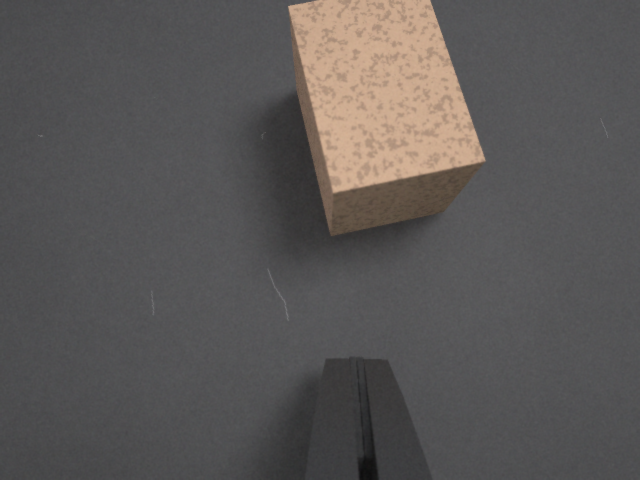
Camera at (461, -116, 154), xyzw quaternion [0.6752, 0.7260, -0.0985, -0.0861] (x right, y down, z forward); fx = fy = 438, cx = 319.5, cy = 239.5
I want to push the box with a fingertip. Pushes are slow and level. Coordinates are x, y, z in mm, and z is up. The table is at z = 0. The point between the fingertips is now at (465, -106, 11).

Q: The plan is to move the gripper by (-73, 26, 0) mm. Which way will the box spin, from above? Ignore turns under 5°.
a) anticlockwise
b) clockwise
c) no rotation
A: a

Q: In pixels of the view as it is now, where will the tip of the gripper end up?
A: (438, 161)

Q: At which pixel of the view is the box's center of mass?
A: (373, 118)

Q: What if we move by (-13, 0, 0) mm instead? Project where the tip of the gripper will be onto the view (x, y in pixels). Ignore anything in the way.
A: (357, 327)

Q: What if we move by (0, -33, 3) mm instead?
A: (250, 363)
